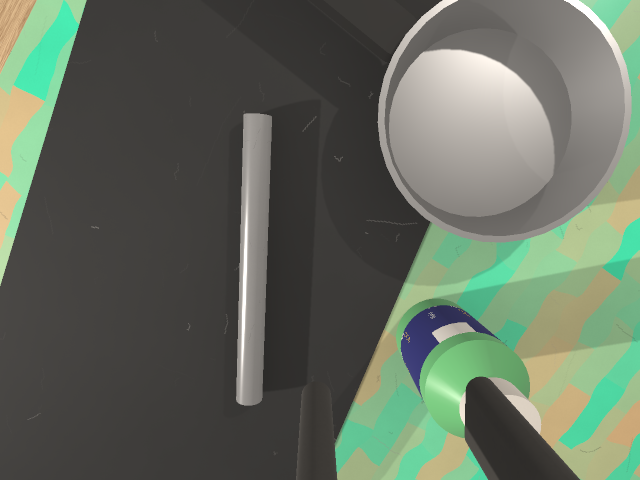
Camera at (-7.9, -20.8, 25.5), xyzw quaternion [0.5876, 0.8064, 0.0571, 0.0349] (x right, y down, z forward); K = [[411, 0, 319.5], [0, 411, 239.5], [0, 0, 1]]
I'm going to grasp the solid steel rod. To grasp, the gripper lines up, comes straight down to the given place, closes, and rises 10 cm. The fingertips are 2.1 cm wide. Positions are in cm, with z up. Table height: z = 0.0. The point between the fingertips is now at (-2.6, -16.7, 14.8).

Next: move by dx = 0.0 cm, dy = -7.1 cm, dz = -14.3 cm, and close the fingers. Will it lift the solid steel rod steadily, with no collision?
Yes
